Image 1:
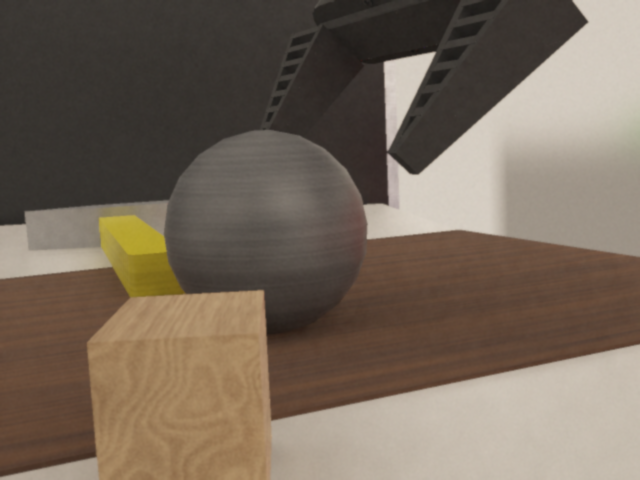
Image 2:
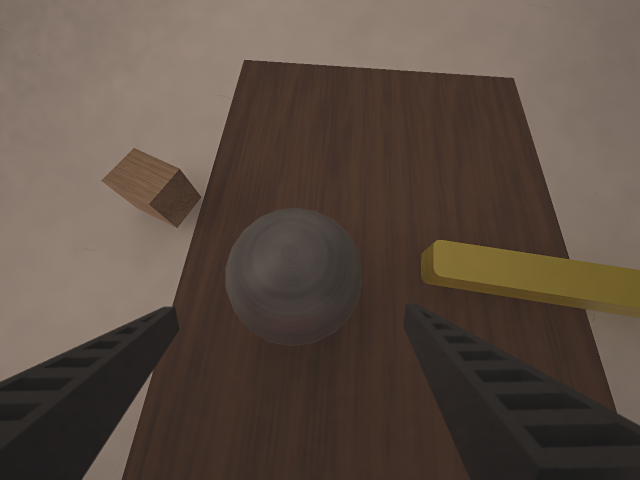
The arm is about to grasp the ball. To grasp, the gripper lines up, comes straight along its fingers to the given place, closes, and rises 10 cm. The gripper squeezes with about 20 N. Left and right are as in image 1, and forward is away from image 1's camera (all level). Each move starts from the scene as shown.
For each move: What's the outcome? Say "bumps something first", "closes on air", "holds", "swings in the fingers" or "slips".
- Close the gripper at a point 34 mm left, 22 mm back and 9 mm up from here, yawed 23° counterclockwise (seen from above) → slips
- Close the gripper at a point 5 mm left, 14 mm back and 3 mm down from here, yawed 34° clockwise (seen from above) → slips
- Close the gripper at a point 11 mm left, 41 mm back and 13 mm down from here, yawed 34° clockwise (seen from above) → bumps something first
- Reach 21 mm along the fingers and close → holds
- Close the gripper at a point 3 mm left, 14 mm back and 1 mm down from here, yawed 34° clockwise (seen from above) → slips
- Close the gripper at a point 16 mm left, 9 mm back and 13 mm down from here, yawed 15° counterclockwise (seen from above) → holds
